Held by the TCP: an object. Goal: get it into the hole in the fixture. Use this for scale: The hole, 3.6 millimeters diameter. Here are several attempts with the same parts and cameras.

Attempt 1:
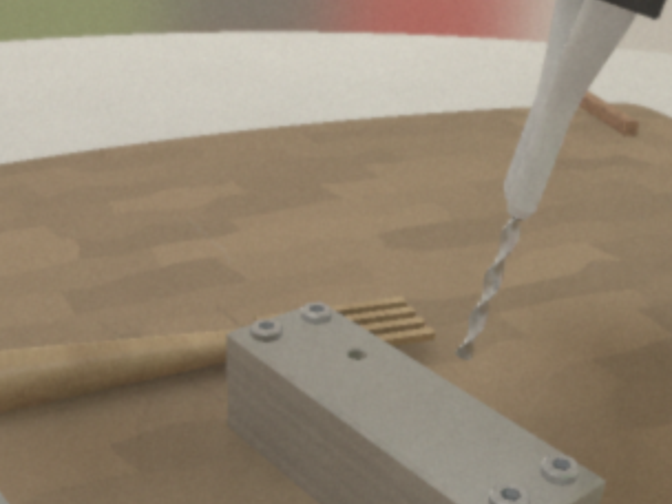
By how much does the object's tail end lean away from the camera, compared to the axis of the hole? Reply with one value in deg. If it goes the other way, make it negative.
-1
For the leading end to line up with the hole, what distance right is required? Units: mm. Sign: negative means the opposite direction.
-19.2
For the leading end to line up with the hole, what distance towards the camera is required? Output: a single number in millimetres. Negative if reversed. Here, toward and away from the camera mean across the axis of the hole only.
-0.7
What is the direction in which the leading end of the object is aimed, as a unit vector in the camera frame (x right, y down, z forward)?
[-0.27, 0.80, 0.54]
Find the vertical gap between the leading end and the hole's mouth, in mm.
2.1

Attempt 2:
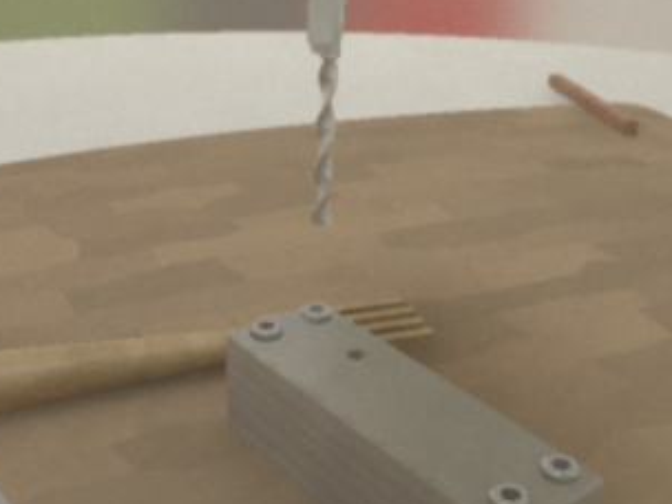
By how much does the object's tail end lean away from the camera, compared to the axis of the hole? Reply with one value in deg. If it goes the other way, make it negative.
0
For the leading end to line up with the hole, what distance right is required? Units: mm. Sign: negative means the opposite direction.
7.8
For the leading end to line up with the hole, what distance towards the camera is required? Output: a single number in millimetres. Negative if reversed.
0.4
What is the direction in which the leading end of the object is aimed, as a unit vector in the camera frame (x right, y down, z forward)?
[-0.07, 0.84, 0.53]
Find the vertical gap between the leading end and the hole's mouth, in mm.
25.2

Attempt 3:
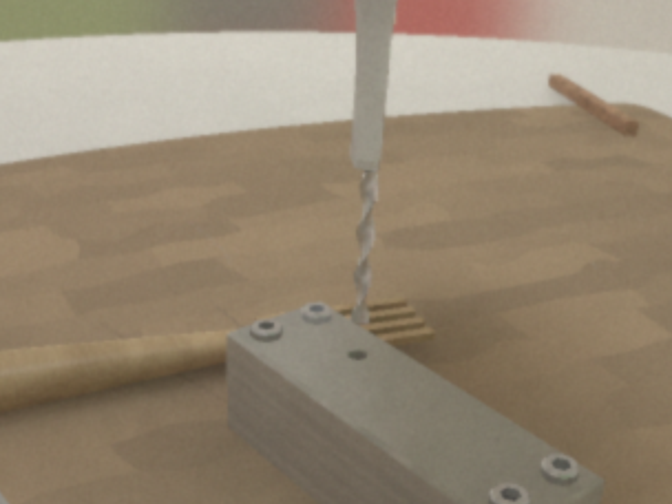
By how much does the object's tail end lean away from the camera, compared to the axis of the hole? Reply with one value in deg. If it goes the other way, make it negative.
0
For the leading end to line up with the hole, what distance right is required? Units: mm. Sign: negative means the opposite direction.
0.0
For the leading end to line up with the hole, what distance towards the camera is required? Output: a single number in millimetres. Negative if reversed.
0.0
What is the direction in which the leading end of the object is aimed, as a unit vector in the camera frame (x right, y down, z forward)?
[-0.07, 0.84, 0.53]
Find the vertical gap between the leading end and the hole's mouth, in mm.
6.8

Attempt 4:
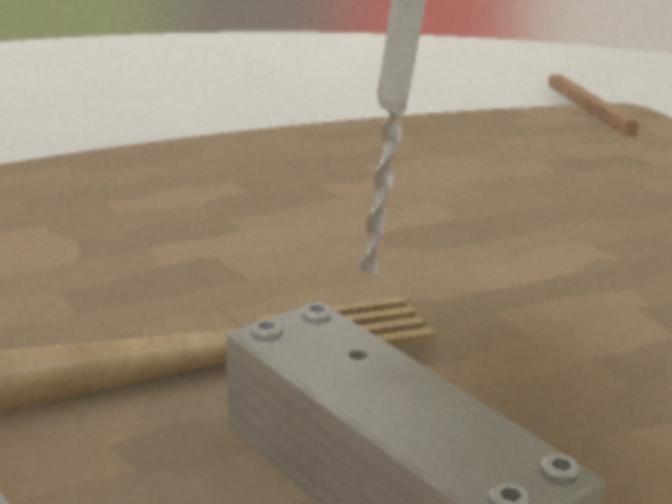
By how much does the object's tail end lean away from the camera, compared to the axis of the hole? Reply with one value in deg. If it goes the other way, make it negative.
-3
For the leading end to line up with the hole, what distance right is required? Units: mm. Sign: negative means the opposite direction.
-0.8
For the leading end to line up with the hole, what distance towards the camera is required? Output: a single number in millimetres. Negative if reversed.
-3.4
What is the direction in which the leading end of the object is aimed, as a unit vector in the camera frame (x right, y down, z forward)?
[-0.15, 0.81, 0.57]
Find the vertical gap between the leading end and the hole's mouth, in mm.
18.5

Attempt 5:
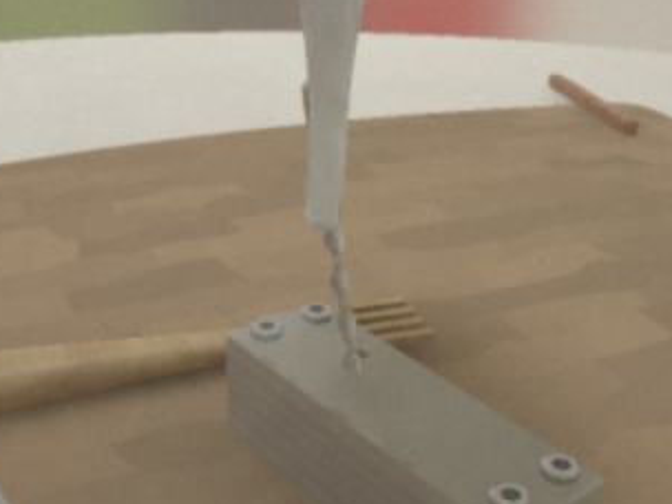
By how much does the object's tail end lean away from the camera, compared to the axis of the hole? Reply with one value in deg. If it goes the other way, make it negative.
-6
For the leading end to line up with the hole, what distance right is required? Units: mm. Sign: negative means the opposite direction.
0.8
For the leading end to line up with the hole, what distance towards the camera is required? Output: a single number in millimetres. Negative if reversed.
-8.2
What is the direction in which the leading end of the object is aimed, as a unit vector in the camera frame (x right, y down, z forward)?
[0.10, 0.78, 0.62]
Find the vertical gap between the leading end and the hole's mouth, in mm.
1.9

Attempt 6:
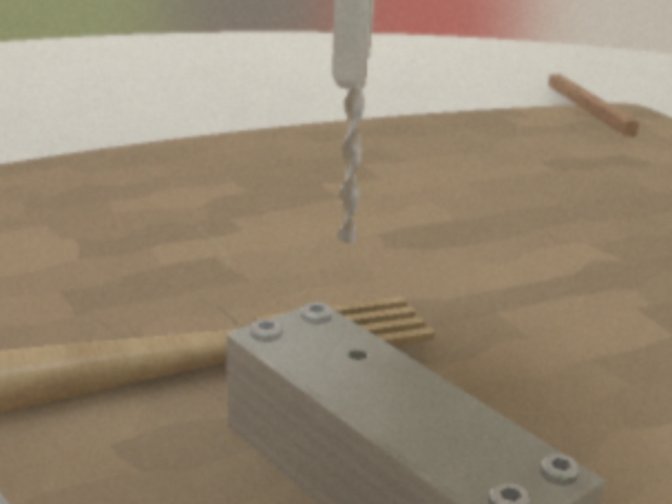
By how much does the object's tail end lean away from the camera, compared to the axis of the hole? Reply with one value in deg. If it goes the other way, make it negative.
-10
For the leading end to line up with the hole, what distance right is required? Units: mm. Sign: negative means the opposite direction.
3.1
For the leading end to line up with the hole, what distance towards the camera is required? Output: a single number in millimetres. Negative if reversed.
-0.9
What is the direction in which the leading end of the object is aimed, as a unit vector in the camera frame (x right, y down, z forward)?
[-0.06, 0.74, 0.67]
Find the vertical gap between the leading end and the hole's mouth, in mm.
22.8
